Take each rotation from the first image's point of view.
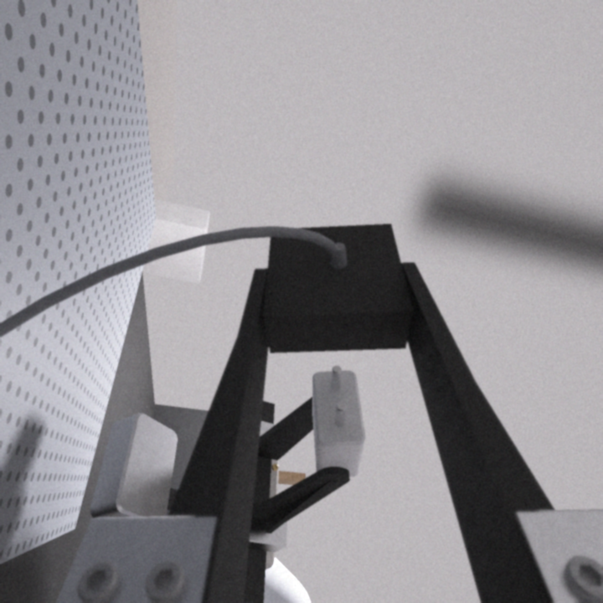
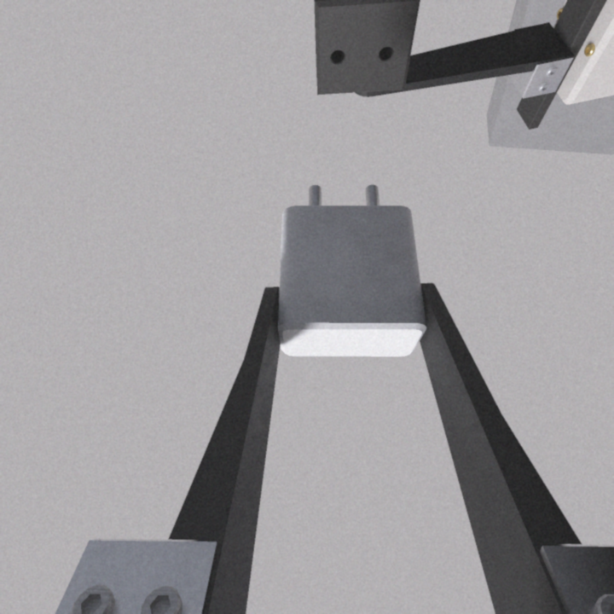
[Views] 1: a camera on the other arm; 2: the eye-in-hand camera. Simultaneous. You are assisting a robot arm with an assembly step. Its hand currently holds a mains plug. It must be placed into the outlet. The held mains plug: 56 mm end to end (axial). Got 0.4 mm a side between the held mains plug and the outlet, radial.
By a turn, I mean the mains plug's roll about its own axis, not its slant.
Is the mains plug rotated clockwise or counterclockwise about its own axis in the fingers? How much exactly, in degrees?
3 deg counterclockwise
